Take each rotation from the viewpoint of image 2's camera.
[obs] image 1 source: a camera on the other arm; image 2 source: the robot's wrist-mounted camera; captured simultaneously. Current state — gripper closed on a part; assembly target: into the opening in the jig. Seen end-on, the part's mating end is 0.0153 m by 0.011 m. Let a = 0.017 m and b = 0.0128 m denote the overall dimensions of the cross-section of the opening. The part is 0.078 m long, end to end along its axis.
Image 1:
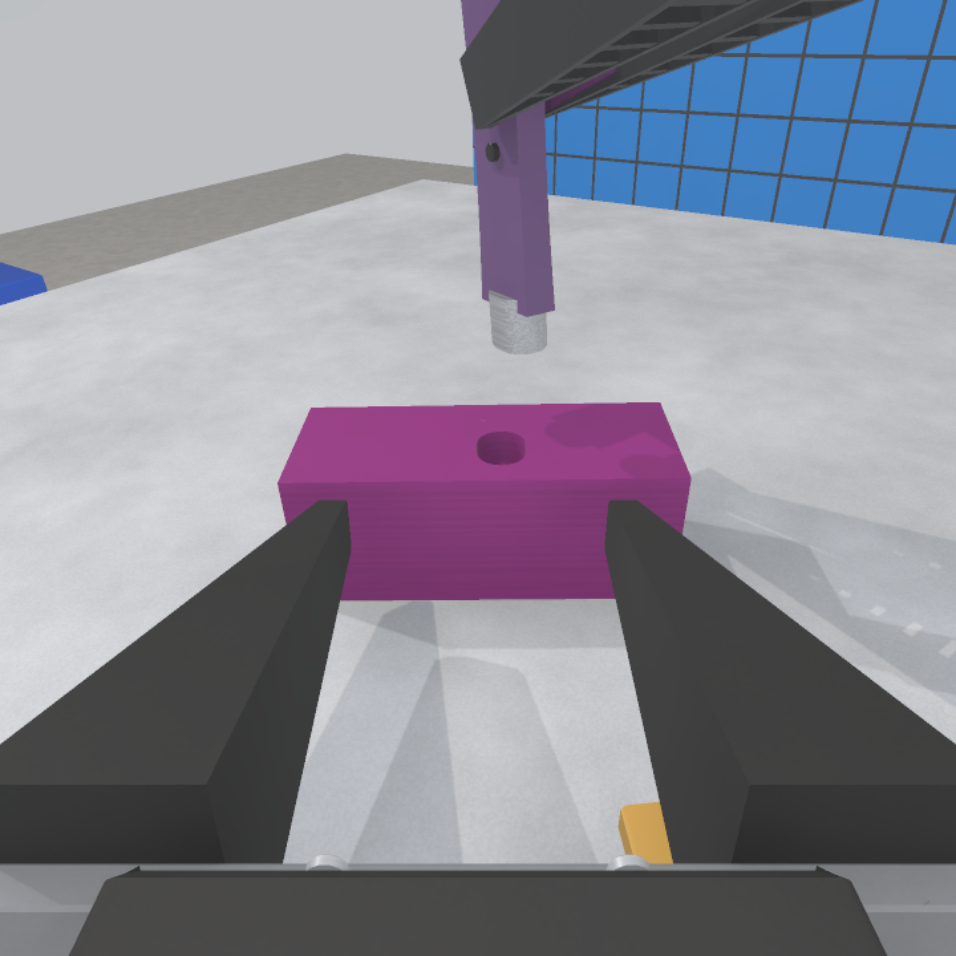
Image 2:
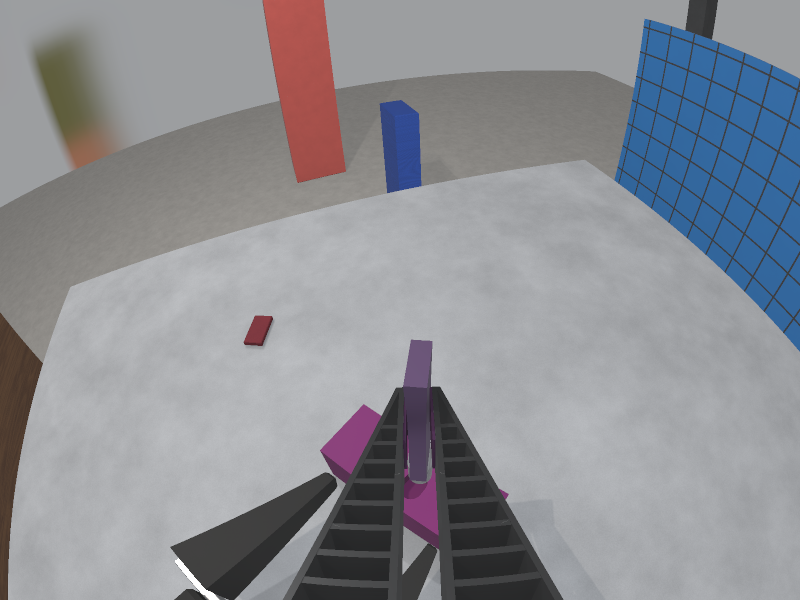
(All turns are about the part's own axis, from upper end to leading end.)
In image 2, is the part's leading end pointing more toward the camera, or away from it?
Away

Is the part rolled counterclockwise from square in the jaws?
No
